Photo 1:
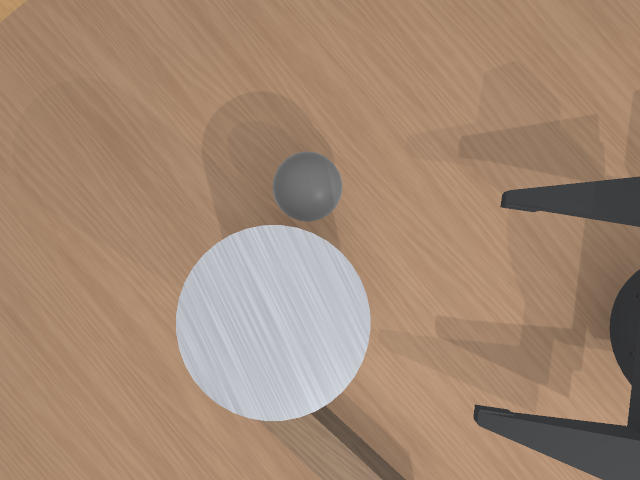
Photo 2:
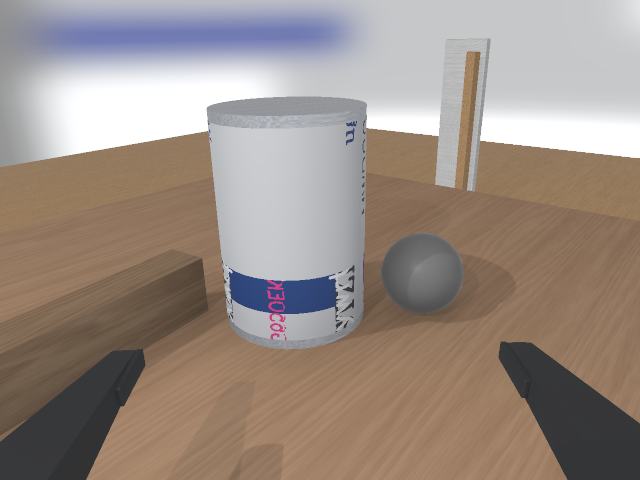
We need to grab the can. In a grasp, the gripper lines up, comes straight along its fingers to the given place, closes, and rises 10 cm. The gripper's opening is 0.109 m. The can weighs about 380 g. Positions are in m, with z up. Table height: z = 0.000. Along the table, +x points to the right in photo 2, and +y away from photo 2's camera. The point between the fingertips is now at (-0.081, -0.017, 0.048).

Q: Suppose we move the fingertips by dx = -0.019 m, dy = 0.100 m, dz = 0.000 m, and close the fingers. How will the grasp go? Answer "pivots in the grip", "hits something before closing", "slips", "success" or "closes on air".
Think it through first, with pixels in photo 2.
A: Open fingertips: (174, 237) and (393, 233)
Their height above the table: 0.048 m
Way in: clear.
The fingers overlap it by 0.028 m from their tips.
Width at the pads: 0.070 m
Once gripped, the pads press on it about 15° from head-on.
Weight: about 380 g
Center of mass: (291, 216)
The pads can hold that.
Answer: success

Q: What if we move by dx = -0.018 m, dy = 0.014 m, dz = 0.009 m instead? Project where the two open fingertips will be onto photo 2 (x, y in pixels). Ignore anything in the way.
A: (98, 309) and (432, 302)

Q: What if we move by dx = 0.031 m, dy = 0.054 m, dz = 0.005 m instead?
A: (263, 266) and (532, 261)
